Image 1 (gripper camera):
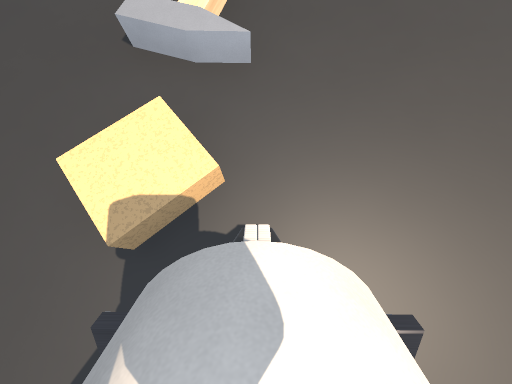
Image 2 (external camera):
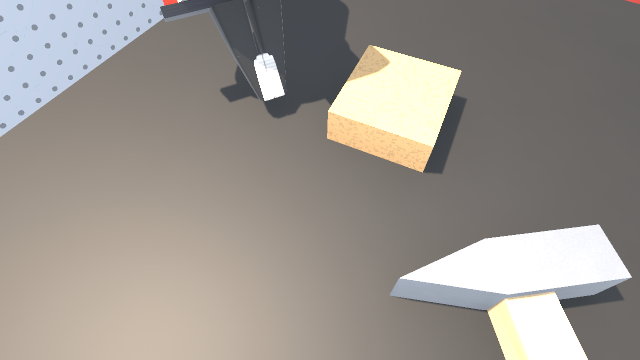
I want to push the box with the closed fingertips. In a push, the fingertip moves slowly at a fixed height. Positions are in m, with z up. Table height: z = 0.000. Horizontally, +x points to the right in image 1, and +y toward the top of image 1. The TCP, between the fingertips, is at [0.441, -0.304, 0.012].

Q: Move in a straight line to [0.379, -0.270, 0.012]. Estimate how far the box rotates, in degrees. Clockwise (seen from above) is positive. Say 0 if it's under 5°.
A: 0
